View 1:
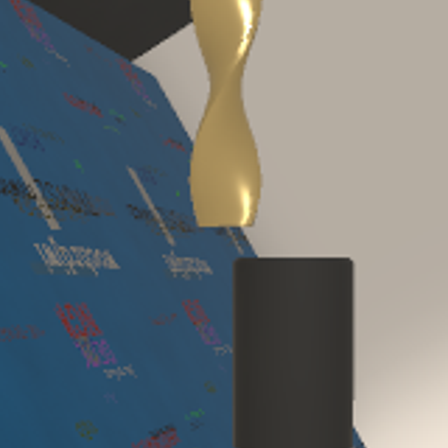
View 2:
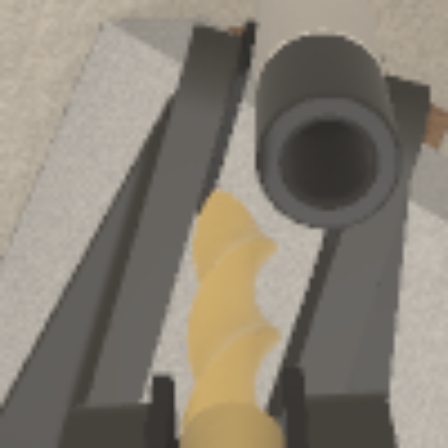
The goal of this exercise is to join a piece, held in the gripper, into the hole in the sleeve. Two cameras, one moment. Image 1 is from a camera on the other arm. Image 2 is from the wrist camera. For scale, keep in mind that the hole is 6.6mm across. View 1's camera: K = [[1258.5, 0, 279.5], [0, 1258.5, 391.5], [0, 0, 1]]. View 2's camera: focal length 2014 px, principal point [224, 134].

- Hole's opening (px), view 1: [293, 257]
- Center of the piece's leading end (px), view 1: [225, 226]
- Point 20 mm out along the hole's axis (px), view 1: [293, 39]
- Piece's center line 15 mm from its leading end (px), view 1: [225, 53]
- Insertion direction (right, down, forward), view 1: [0.00, 1.00, 0.09]
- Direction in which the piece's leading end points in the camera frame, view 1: [-0.01, 0.99, 0.10]
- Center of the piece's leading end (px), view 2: [235, 223]
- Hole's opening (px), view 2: [328, 162]
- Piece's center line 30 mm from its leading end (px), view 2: [233, 394]
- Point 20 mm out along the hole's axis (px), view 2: [339, 256]
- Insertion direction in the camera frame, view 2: [0.01, -0.30, 0.95]
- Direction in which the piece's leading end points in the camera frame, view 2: [0.01, -0.32, 0.95]
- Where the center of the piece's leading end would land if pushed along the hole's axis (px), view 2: [236, 212]
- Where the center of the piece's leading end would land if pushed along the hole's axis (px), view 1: [225, 256]

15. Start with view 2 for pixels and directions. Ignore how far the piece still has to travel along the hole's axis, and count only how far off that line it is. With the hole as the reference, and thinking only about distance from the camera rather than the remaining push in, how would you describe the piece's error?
Further from the camera than the target

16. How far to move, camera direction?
3.8 mm toward the camera.
